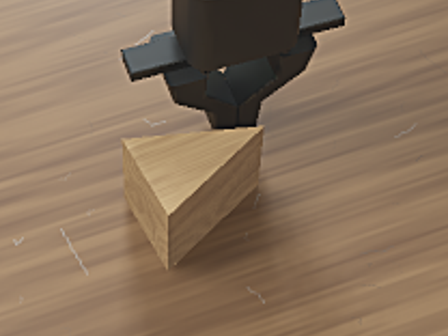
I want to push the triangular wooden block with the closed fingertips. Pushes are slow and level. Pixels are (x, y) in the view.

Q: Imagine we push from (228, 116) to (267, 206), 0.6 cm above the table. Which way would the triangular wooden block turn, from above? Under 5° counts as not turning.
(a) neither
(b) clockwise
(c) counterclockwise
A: b
